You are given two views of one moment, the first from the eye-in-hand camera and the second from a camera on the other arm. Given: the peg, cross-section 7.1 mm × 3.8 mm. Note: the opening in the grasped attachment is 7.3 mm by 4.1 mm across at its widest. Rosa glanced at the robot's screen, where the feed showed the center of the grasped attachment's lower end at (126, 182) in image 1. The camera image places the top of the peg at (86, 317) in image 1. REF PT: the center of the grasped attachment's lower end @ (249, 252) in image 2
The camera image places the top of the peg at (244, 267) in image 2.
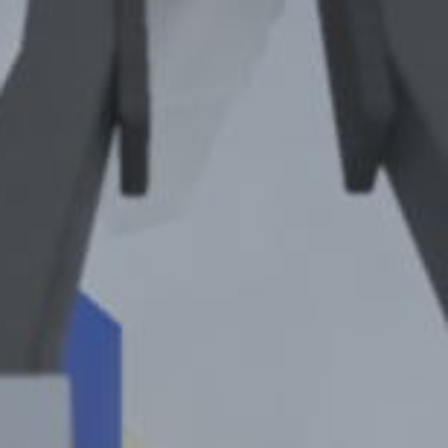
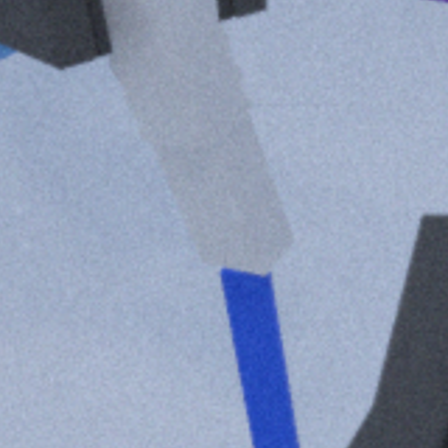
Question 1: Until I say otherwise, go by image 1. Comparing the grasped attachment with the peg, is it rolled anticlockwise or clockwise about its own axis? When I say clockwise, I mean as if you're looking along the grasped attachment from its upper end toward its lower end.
clockwise
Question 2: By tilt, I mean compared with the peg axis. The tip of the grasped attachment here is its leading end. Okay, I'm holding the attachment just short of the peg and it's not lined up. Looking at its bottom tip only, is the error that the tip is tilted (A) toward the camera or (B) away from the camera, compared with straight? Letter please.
A
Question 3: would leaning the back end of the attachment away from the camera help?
no
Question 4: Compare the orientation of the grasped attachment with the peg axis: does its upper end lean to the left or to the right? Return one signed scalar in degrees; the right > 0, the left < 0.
11
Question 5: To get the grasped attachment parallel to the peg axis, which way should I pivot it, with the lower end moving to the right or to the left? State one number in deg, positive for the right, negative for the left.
11
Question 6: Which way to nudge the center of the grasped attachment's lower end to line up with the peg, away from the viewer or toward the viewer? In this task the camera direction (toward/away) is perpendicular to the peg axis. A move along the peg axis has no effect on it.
toward
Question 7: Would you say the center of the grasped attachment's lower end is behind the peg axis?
yes
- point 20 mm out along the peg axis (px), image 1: (82, 225)
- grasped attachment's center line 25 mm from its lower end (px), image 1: (180, 37)
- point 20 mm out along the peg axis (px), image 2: (224, 154)
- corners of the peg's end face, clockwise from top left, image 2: (224, 261), (269, 260), (265, 272), (219, 274)
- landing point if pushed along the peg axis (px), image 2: (258, 304)
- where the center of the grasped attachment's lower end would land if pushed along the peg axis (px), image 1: (125, 224)
